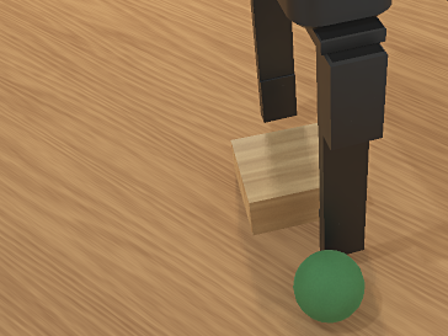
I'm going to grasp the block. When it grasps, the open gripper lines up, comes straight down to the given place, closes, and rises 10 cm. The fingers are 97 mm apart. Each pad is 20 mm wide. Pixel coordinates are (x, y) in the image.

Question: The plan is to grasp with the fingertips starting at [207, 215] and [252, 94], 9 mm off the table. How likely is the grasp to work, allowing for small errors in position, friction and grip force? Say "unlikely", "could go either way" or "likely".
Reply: unlikely
